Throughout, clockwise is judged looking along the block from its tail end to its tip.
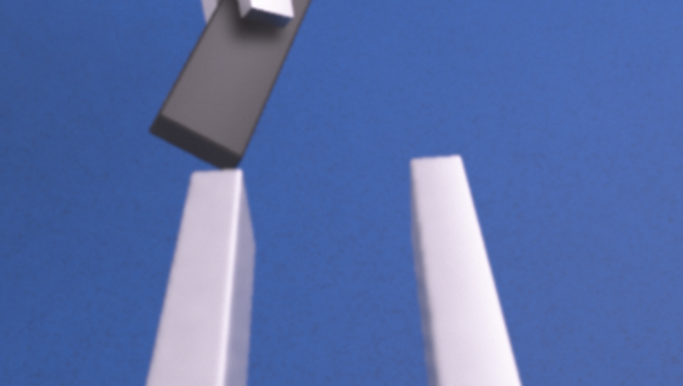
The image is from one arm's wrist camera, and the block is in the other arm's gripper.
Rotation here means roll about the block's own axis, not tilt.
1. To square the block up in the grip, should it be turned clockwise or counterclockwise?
Counterclockwise
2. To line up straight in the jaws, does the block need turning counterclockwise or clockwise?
Counterclockwise
